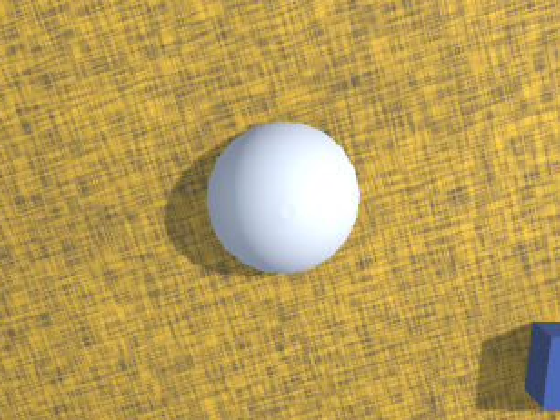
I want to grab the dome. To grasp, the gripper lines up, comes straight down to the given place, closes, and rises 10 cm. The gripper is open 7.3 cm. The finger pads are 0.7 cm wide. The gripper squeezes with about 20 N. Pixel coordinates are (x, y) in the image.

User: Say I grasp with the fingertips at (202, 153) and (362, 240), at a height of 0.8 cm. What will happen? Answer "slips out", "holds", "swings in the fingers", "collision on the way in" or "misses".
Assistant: holds
